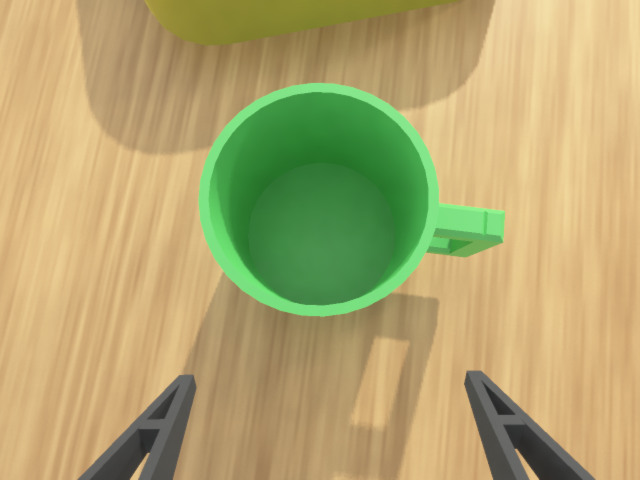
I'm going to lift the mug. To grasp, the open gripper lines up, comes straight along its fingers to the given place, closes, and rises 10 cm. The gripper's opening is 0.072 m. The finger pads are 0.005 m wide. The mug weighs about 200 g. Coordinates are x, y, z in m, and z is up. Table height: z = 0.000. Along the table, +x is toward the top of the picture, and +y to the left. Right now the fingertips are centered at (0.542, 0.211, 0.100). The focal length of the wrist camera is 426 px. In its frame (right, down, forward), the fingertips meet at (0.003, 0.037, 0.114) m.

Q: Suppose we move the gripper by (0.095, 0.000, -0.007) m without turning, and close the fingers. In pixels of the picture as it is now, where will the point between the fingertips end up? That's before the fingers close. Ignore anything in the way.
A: (327, 66)

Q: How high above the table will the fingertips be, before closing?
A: 0.093 m

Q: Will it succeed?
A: No.

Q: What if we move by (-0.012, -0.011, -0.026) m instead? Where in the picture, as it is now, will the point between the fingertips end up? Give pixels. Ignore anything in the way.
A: (363, 406)

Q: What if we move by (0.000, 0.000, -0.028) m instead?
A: (329, 366)

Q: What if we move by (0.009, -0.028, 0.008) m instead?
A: (442, 346)

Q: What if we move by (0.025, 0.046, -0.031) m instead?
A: (195, 290)

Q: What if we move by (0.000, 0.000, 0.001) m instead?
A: (329, 379)

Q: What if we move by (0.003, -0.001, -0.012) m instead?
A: (332, 361)

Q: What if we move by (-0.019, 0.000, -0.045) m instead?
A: (329, 415)

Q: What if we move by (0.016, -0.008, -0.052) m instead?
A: (348, 316)
